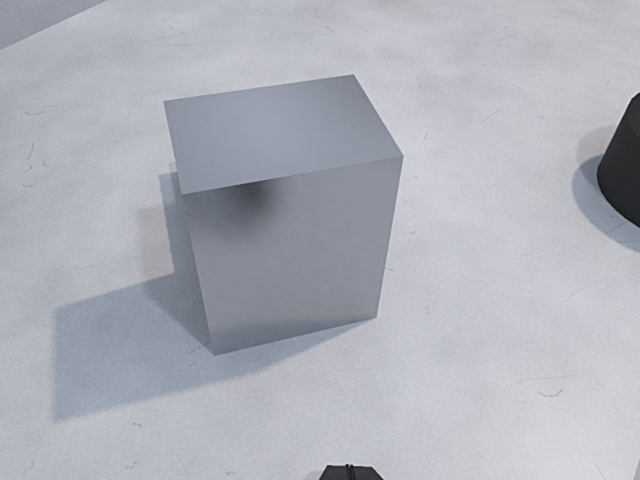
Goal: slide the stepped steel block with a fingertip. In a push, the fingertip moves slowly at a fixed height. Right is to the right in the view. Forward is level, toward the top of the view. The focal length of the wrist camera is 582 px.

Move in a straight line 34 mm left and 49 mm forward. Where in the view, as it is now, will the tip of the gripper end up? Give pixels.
[234, 315]

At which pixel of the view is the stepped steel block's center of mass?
[274, 213]

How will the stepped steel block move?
It slides, and turns clockwise by about 10° (seen from above).

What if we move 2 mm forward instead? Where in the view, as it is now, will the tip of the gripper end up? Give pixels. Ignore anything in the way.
[348, 468]

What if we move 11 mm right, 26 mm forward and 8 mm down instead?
[381, 397]
